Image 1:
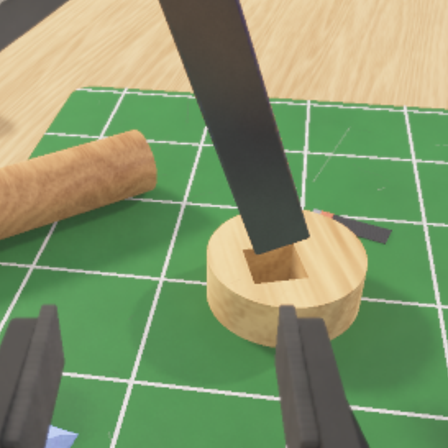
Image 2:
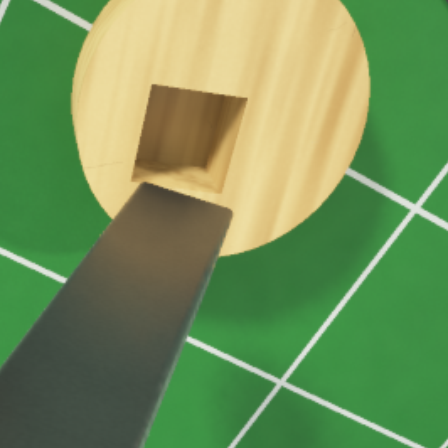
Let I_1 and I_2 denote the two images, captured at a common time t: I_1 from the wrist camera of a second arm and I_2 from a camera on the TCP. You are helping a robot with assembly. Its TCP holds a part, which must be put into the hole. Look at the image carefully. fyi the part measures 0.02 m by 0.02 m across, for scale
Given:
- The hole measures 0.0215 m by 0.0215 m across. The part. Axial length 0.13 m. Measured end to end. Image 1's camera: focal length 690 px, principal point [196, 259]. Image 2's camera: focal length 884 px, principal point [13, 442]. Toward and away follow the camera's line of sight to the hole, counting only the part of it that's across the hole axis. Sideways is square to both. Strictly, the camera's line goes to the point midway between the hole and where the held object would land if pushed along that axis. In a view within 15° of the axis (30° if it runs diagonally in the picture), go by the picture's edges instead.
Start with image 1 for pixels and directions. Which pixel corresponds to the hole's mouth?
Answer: [274, 263]

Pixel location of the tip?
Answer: [277, 228]

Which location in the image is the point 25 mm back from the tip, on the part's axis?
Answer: [258, 174]

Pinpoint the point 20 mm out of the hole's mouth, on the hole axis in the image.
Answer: [278, 222]

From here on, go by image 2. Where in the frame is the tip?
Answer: [172, 241]

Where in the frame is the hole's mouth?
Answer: [187, 140]

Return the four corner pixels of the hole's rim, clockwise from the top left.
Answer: [151, 83], [248, 98], [221, 194], [130, 181]

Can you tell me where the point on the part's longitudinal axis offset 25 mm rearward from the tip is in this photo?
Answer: [148, 284]

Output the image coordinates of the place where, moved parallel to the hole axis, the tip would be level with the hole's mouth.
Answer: [154, 196]

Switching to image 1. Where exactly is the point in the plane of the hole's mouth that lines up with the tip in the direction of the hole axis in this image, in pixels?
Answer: [272, 286]

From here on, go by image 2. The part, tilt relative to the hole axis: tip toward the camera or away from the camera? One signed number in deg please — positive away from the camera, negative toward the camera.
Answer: 11

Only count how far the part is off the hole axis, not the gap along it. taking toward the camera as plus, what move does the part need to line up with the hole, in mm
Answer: +7.8 mm

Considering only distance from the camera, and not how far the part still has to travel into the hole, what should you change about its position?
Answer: Move it closer to the camera

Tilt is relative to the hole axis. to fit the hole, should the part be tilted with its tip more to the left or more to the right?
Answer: left

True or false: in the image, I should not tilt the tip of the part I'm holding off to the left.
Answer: False

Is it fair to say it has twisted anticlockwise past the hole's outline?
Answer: No

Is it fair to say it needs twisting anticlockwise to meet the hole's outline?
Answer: Yes
